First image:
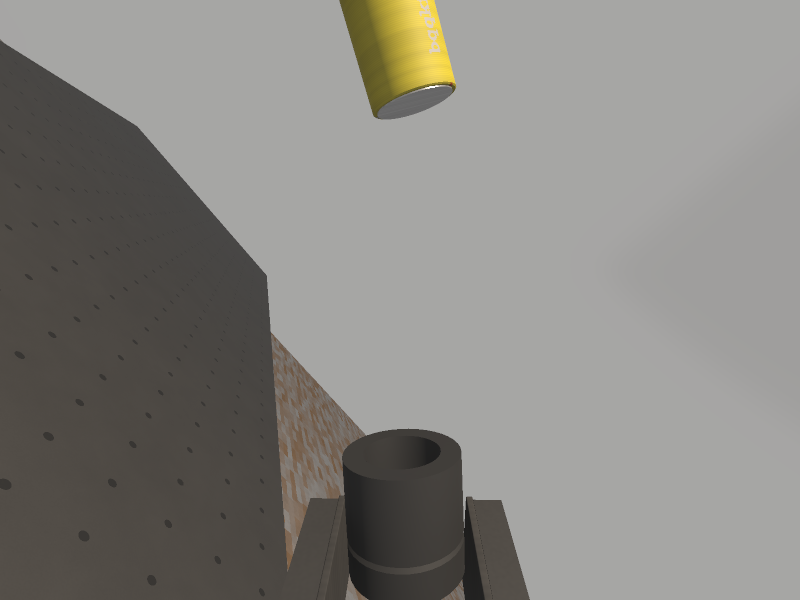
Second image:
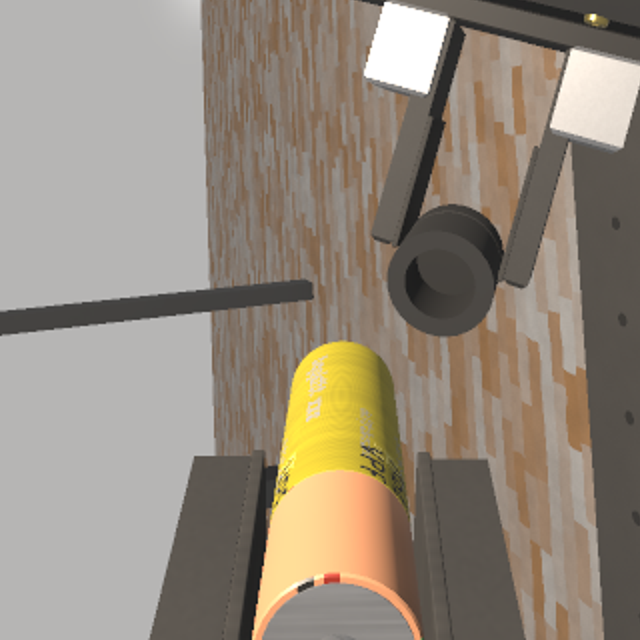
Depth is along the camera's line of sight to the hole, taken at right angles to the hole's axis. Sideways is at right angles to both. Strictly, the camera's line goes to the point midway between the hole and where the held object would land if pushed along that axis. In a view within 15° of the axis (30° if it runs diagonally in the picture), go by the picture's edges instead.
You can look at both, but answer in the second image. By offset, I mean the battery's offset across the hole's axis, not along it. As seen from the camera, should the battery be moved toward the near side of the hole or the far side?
far

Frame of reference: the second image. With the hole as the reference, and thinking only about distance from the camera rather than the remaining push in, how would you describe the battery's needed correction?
Further from the camera

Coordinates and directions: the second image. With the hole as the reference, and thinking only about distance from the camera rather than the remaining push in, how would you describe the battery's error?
Closer to the camera than the target

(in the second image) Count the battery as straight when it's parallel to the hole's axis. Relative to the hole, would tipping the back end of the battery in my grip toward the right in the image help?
No

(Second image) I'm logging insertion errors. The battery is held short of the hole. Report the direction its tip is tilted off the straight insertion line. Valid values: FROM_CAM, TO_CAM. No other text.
FROM_CAM

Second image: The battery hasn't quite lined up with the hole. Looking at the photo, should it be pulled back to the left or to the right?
It should be pulled back to the right.

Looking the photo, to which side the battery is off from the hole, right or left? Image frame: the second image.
Left
